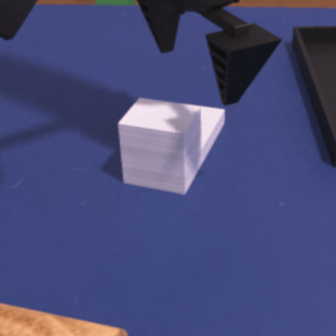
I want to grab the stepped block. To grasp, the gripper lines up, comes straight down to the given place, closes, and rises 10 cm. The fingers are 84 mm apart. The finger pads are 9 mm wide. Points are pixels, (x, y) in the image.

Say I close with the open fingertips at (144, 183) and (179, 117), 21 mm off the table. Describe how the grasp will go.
It's held firmly, and lifts cleanly.
